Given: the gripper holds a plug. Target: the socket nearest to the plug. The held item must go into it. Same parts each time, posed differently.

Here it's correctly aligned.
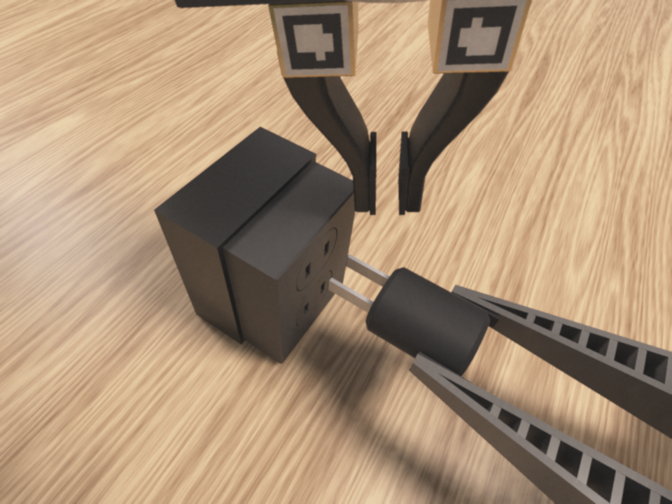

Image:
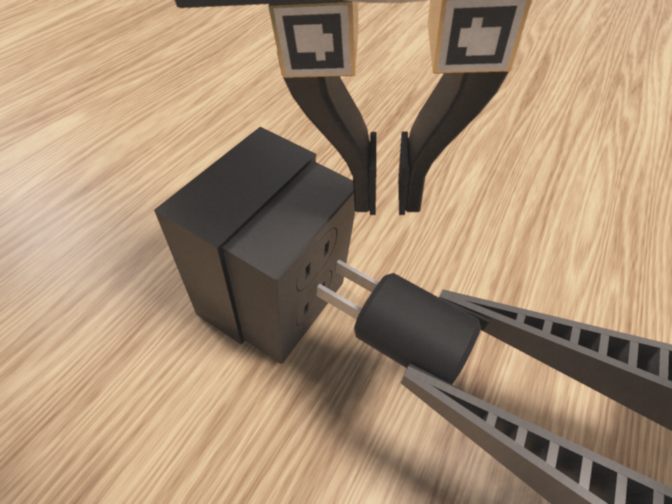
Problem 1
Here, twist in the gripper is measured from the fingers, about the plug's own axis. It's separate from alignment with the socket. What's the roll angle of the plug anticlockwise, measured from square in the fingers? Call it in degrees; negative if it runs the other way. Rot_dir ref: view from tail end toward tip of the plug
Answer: 0
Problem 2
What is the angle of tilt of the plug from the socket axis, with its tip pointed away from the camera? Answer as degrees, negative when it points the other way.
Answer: 0
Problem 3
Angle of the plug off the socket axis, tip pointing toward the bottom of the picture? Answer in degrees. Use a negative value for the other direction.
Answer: 0
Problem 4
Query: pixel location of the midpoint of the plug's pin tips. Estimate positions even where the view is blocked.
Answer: (327, 277)
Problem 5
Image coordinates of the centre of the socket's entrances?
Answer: (317, 259)
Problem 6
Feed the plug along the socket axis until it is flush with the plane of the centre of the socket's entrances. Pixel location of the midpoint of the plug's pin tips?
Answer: (309, 267)
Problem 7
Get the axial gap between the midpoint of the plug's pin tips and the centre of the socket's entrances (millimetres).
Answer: 8

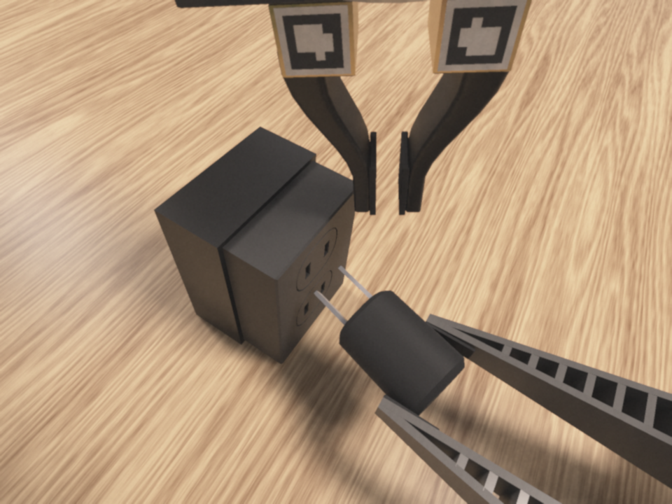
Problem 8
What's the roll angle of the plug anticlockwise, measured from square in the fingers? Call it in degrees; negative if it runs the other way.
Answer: 27
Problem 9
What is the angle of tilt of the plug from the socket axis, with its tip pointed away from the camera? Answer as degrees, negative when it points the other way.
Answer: 8
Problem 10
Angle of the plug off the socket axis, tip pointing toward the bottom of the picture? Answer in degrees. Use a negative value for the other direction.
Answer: -14
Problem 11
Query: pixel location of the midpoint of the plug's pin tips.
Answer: (329, 280)
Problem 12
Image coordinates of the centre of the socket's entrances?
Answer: (317, 259)
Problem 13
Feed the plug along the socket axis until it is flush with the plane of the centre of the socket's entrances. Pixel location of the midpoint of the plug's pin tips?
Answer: (311, 270)
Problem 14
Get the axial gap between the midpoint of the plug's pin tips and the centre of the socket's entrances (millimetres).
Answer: 8

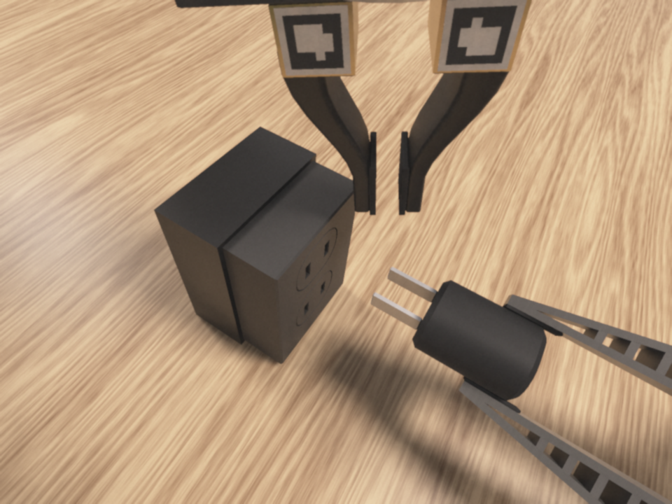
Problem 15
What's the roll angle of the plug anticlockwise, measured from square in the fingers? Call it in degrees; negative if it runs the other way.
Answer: -31
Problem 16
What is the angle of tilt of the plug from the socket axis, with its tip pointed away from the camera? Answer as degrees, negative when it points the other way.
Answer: 0
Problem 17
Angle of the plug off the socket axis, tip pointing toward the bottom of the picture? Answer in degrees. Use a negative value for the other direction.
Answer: 0
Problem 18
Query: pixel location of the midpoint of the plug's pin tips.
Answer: (380, 284)
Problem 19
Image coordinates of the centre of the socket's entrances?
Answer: (317, 259)
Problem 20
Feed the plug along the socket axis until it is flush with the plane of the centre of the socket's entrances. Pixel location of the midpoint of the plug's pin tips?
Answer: (319, 250)
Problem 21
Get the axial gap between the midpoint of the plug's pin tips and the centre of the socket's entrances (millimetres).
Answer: 26

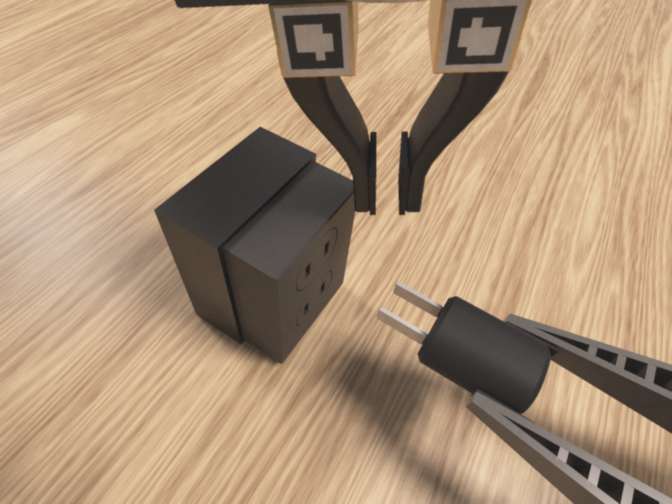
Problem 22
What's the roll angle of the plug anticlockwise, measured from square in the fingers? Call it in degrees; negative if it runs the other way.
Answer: -2
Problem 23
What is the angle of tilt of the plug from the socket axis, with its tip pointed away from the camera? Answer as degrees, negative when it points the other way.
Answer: 0
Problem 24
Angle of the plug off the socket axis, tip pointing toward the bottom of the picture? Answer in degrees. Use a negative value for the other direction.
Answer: 0
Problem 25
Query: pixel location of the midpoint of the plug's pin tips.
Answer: (386, 299)
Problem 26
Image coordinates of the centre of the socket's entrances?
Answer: (317, 259)
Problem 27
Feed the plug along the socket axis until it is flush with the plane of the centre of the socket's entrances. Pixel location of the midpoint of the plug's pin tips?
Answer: (317, 259)
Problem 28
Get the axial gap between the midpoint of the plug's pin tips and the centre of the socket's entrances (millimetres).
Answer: 30

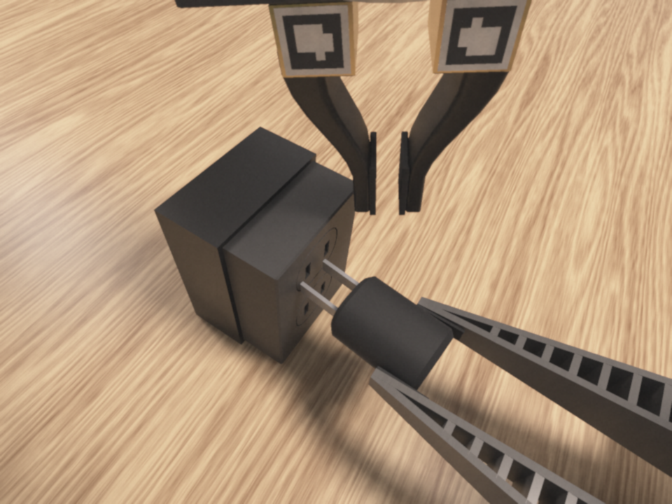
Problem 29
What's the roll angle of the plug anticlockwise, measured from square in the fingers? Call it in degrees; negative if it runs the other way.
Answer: 5
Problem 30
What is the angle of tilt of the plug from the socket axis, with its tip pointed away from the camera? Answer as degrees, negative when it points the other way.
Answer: 4
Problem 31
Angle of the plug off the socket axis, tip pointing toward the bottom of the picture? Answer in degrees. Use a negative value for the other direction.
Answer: -6
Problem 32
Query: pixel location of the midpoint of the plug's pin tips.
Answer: (312, 274)
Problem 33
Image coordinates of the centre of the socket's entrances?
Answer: (317, 259)
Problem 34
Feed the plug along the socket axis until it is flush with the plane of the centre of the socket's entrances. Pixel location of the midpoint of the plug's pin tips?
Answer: (310, 273)
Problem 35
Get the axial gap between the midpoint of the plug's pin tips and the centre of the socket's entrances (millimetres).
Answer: 1

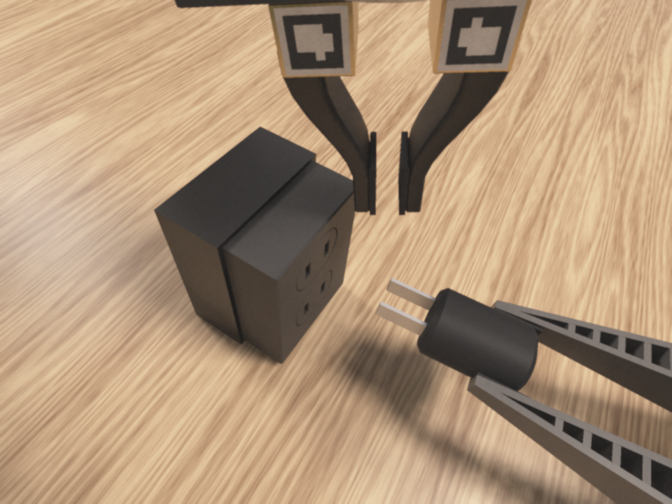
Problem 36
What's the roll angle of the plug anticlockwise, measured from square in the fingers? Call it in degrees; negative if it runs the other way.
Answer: -9
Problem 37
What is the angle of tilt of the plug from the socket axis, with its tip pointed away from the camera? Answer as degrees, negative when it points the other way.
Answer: -7
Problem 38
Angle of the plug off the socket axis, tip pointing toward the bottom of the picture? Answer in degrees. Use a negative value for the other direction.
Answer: 4
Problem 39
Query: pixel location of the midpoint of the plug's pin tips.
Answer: (383, 295)
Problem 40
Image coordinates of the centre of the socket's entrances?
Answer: (317, 259)
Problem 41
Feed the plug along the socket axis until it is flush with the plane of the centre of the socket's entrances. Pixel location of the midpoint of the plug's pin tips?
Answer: (321, 260)
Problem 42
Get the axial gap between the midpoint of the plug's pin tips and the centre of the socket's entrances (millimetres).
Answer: 28

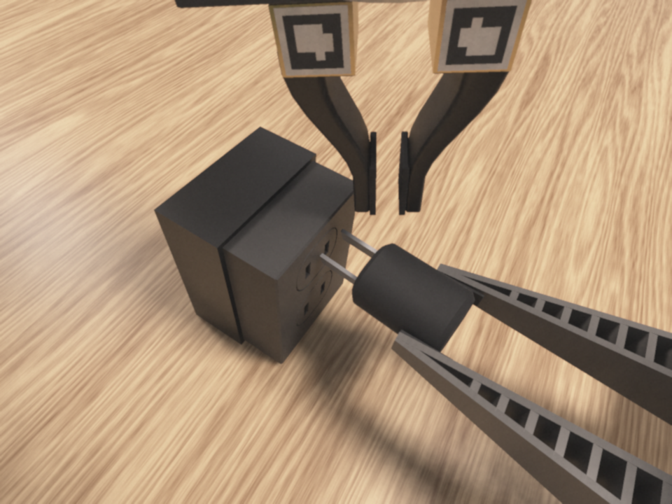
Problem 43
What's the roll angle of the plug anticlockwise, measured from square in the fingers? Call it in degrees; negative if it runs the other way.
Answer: 15
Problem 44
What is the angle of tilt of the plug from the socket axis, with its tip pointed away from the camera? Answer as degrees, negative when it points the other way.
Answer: 6
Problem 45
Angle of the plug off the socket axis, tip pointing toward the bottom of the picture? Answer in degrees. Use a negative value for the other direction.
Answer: -4
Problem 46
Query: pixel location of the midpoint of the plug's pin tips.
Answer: (332, 245)
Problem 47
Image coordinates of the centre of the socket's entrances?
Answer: (317, 259)
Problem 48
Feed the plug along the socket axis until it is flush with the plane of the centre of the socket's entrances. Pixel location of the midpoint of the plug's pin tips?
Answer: (328, 243)
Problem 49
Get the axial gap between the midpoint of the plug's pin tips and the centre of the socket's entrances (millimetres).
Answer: 1
